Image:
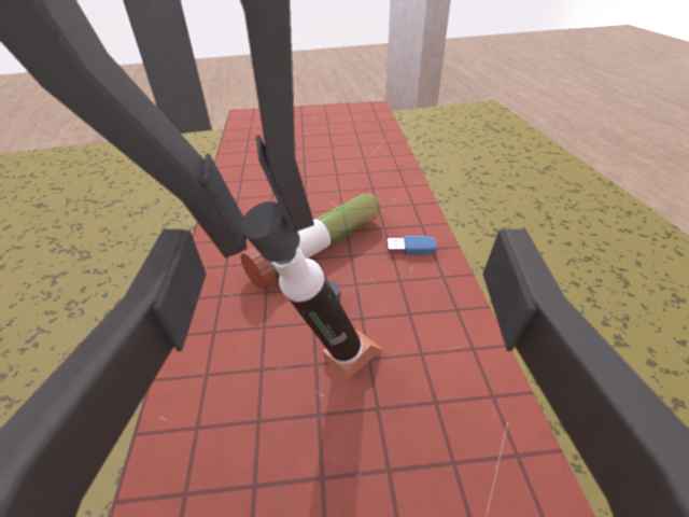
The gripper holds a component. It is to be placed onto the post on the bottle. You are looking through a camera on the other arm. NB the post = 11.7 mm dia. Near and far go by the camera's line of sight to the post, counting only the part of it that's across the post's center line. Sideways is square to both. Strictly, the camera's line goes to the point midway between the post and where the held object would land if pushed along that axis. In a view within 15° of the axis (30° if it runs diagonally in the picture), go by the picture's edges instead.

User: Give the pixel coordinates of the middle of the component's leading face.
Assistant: x=280, y=244
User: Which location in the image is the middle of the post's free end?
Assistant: x=284, y=254
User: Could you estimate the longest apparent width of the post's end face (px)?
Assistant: 31 px
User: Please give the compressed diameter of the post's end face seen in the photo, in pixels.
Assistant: 23 px
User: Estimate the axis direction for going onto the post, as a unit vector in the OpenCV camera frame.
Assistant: [0.26, 0.56, 0.79]
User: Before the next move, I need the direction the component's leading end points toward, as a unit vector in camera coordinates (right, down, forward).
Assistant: [0.30, 0.54, 0.79]
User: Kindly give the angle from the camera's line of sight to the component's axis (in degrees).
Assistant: 45°
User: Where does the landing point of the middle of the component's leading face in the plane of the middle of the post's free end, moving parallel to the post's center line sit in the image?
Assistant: x=286, y=253
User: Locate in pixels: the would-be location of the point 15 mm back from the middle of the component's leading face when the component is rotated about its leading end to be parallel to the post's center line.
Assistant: x=263, y=218
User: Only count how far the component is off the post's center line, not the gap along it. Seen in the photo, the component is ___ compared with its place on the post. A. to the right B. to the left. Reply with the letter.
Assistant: A
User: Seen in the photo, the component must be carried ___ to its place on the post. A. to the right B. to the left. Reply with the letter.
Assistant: B
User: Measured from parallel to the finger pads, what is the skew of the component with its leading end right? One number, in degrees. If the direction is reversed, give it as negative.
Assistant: 5
